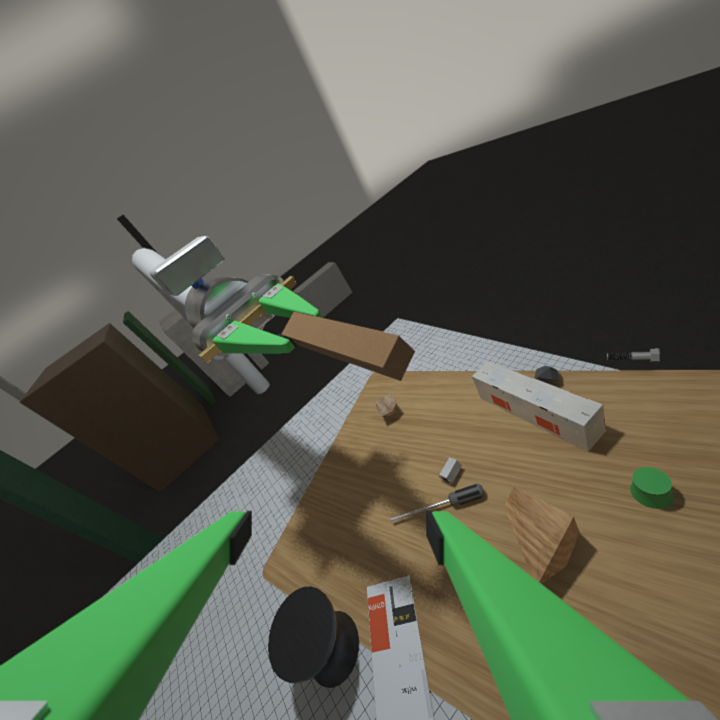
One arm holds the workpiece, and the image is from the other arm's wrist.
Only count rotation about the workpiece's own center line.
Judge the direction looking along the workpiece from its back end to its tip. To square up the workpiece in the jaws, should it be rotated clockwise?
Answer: No
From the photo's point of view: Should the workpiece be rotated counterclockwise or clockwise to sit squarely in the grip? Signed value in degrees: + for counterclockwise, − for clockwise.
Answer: -20
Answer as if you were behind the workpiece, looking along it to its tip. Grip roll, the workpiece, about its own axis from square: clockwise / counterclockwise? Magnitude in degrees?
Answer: 20° clockwise
